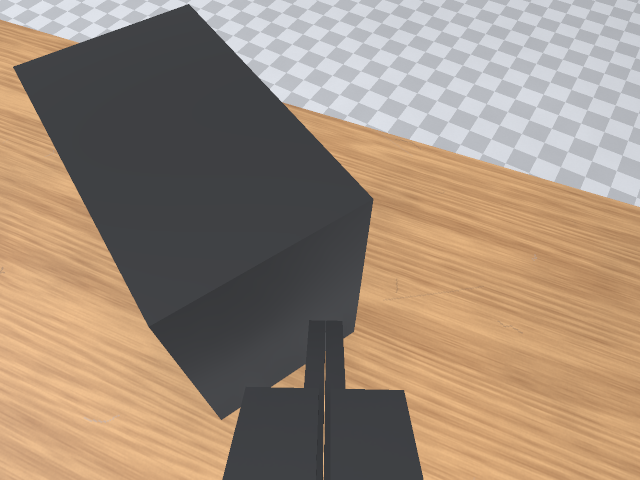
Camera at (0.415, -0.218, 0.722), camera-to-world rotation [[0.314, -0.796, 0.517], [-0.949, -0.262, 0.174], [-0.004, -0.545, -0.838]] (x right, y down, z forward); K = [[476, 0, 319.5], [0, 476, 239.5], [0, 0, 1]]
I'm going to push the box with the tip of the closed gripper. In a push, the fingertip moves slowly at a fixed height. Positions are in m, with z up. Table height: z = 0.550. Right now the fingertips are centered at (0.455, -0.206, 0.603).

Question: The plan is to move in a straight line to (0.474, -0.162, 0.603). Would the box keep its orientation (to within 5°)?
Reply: No.

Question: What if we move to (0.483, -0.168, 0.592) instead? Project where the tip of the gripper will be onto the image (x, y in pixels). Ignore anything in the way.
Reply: (239, 253)
